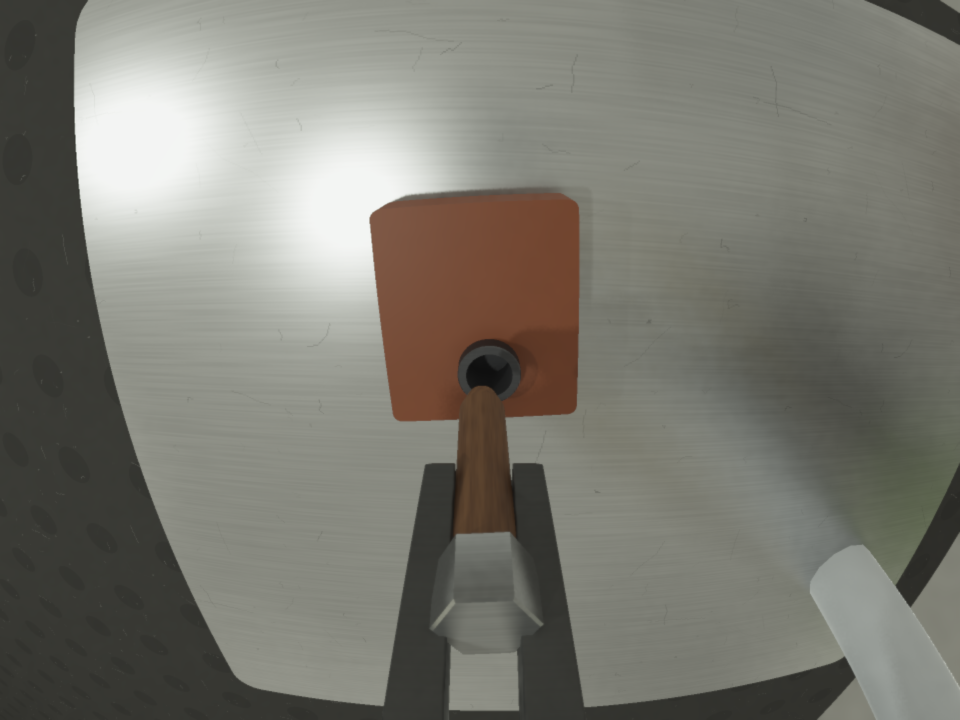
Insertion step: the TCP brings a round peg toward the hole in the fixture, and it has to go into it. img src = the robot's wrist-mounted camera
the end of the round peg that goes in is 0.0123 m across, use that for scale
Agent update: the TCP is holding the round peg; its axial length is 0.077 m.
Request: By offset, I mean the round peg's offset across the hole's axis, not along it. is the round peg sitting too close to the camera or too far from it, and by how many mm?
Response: too close to the camera, 6 mm
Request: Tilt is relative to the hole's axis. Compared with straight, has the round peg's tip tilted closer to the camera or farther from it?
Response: Closer to the camera.
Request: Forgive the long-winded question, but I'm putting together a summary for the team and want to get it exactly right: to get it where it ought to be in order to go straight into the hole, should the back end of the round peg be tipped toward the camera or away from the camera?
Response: Toward
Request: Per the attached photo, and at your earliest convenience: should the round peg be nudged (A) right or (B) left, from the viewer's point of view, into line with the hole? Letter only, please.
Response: A
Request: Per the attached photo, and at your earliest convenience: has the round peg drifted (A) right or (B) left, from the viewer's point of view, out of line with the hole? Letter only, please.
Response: B
